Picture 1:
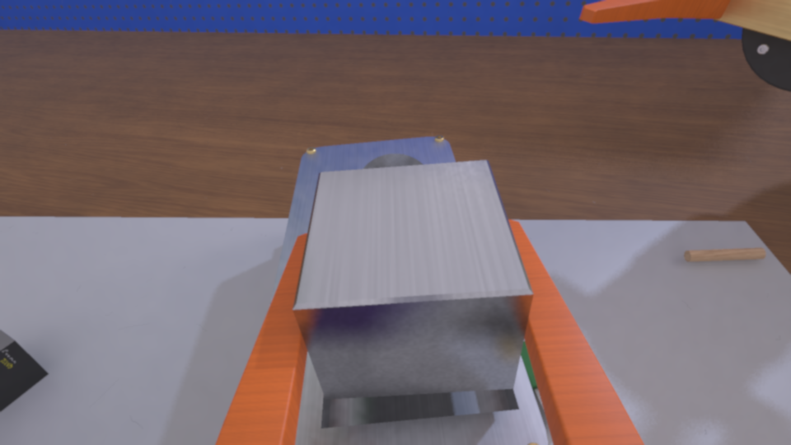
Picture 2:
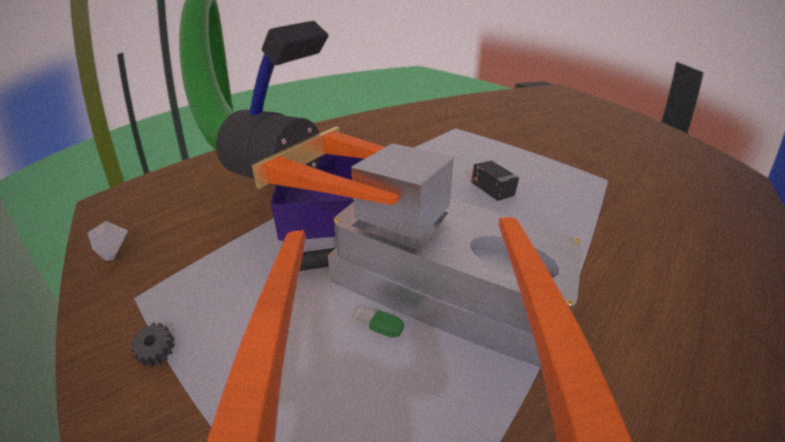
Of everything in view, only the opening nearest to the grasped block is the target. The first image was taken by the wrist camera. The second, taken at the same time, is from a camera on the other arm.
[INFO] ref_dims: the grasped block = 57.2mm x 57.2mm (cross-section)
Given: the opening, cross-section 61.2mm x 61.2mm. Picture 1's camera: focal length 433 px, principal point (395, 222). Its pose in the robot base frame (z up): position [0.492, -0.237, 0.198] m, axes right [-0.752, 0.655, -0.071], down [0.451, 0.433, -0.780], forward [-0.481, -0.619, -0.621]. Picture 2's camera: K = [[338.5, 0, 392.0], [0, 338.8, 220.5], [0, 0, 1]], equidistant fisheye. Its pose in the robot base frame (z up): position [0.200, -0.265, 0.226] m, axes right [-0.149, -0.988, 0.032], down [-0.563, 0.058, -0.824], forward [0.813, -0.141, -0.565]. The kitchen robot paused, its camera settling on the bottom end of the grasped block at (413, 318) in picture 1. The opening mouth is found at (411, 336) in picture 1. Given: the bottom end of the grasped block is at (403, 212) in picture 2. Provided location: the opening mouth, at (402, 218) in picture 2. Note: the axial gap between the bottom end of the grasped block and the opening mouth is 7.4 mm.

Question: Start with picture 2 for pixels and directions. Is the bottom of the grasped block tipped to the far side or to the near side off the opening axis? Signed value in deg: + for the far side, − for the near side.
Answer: -1
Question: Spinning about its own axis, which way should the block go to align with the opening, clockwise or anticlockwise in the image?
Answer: It should go anticlockwise.
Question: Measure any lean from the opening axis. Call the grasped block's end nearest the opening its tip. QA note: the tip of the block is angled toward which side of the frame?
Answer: Right
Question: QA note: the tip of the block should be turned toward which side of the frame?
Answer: Left
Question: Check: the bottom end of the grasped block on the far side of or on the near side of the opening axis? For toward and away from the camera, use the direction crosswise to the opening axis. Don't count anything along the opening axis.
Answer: Near side
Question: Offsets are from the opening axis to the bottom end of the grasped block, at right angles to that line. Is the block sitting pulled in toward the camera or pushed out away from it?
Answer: Pulled in toward the camera, 2.2 mm.
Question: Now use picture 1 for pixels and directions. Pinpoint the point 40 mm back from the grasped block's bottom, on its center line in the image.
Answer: (407, 236)
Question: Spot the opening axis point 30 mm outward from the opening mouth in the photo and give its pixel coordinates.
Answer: (406, 278)
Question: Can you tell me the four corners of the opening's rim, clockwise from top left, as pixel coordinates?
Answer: (331, 283), (477, 269), (519, 409), (320, 428)
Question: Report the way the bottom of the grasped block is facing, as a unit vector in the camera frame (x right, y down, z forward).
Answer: [0.07, 0.75, 0.66]
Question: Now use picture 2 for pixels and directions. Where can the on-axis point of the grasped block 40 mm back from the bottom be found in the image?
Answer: (404, 168)
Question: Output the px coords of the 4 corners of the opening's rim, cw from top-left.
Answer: (351, 225), (388, 193), (448, 212), (419, 250)
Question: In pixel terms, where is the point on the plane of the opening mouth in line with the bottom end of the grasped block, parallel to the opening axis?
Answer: (403, 220)
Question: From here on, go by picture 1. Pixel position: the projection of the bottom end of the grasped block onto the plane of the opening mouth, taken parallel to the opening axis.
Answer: (414, 331)
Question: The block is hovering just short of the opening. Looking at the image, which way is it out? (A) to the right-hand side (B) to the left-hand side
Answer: A
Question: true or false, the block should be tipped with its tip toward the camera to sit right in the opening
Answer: true
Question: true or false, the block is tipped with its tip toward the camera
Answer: false
